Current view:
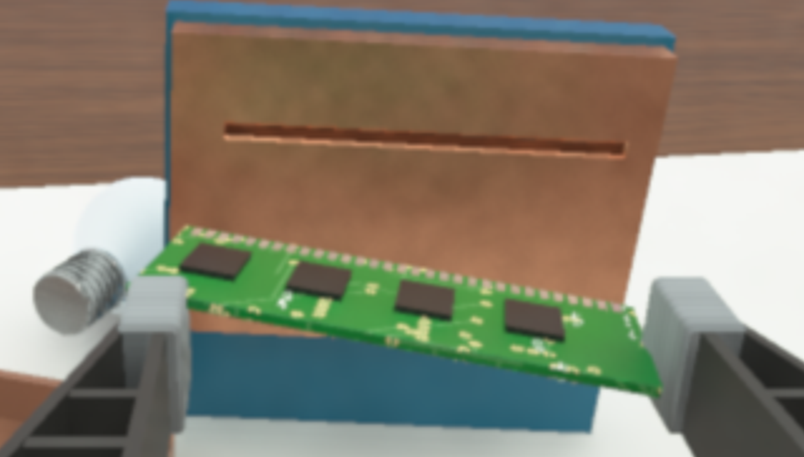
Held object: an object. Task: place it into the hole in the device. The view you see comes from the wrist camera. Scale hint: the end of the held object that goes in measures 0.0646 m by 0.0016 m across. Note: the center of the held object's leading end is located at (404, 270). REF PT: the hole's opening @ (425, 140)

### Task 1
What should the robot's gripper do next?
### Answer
Tilt the object's tail end 7° to the right and 11° away from the viewer, pivoting on its leading end. Twist it 4° anticlockwise, as seen from its tail end. Move the object 8.9 mm to the right and 7.2 mm toward the viewer. Then push it straight in.

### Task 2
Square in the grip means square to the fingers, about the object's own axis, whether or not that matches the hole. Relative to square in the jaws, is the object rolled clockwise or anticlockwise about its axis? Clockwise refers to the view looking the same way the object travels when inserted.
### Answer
Clockwise
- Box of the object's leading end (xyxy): [193, 227, 625, 315]
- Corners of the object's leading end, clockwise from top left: (194, 227), (625, 304), (622, 315), (193, 237)
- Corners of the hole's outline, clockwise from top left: (229, 124), (622, 143), (619, 156), (229, 136)
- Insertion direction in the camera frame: [0.00, -0.46, 0.89]
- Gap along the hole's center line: 29.4 mm
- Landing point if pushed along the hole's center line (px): (385, 196)
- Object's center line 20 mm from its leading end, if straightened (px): (420, 335)
